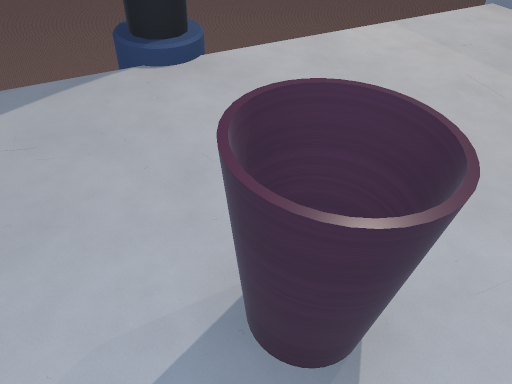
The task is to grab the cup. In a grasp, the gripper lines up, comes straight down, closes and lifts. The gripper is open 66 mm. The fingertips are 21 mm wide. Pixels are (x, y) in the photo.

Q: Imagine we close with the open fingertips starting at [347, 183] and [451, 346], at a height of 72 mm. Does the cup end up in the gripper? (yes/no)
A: yes
